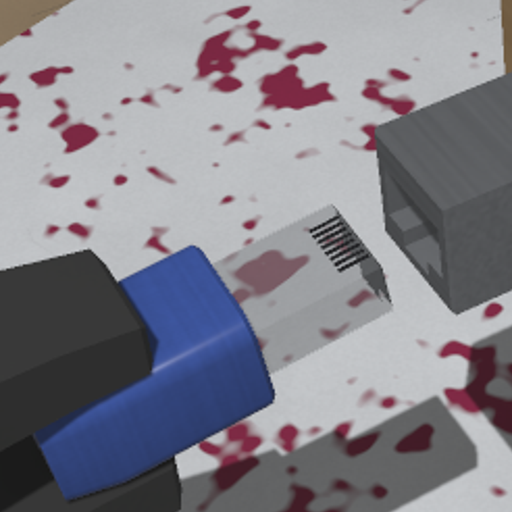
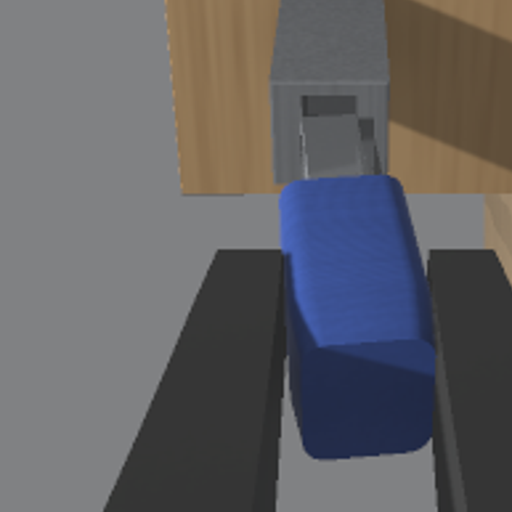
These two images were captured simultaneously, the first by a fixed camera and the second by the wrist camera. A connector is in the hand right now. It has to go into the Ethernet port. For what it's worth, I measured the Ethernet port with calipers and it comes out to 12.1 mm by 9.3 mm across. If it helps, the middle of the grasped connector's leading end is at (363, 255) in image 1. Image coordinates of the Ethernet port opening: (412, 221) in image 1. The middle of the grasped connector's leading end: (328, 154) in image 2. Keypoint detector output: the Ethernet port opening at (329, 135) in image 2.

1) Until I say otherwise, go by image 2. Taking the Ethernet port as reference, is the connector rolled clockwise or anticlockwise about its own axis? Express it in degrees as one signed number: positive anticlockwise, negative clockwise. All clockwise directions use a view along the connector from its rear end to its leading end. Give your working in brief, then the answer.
Across its leading end, its midline runs from (292, 156) to (364, 152)
Matched to the Ethernet port, that would run from (292, 157) to (364, 152)
So it's rolled about 0°
Answer: 0

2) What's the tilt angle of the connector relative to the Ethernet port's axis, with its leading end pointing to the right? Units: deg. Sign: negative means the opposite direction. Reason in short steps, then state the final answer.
Leading end at (328, 154)
30 mm back along its center line: (357, 333)
If it were straight, that would be at (323, 332)
The difference has a component of 34.0 px to the right
At about 10.46 px/mm, that's 34.0 / 10.46 = 3.3 mm
Its rear end leans asin(3.3 / 30) = 6° that way, so its leading end points to the left
Answer: -6

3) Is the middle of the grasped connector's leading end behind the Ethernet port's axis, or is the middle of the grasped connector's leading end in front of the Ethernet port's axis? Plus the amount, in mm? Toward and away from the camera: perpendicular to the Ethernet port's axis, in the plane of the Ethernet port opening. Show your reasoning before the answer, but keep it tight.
Image 2: leading end at (328, 154), Ethernet port at (329, 135)
Image 1: leading end at (363, 255), Ethernet port at (412, 221)
Let g be the gap along the axis, d the offset away from image 2's camera, and s the offset to the right in image 2
s ≈ -0.1 mm
In image 2 it looks 2.3 mm out along the axis: 0.55 g + 0.84 d = 2.3
In image 1 it looks 6.2 mm out along the axis: 0.95 g + 0.21 d + 0.23 s = 6.2
Solving: g = 7.0 mm, d = -1.8 mm
Answer: in front, 1.8 mm

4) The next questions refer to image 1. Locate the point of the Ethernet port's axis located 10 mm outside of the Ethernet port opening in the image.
(329, 257)

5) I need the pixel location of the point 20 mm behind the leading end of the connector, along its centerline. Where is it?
(193, 343)

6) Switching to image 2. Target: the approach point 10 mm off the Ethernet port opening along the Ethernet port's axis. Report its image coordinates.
(328, 181)

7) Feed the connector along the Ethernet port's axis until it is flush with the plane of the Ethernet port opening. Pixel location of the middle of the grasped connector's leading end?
(329, 124)

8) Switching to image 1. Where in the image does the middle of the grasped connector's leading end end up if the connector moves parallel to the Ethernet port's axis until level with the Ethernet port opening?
(420, 231)

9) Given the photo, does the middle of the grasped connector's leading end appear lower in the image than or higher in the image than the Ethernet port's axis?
lower
